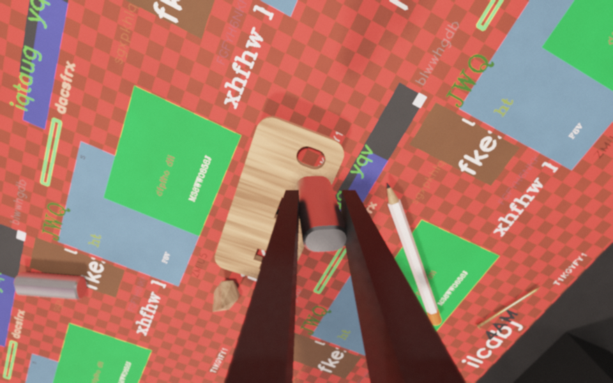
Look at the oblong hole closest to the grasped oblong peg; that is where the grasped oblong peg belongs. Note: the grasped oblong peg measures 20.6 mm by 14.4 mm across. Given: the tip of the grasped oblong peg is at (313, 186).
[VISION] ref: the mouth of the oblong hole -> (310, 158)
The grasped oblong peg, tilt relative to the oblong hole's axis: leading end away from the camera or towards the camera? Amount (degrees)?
Towards, 7 degrees
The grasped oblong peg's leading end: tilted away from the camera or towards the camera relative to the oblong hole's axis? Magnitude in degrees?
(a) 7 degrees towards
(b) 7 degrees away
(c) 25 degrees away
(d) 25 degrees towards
a
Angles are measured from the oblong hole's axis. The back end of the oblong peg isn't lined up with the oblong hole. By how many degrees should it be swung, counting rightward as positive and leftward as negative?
-5°
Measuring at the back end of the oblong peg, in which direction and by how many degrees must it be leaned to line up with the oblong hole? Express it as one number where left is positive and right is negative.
+5°
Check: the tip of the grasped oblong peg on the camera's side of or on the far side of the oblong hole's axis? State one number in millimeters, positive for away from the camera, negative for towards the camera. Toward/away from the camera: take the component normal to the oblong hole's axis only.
3.6
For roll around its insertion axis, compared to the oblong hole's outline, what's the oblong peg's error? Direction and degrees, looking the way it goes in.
Counterclockwise 21°
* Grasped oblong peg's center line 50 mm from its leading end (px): (325, 239)
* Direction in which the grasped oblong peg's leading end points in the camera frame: [-0.09, -0.49, 0.87]
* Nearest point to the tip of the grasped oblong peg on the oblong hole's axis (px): (311, 180)
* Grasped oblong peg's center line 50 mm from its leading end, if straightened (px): (315, 228)
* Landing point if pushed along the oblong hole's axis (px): (311, 162)
